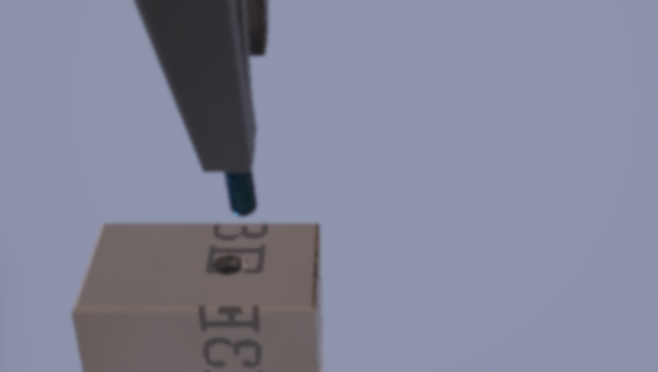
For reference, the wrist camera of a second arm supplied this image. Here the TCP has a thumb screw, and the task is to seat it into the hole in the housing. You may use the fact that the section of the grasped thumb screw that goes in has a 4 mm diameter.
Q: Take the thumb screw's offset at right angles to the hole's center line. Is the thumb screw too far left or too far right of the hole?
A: right
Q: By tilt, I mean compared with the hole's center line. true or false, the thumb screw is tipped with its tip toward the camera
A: false
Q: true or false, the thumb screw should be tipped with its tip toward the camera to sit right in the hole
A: true
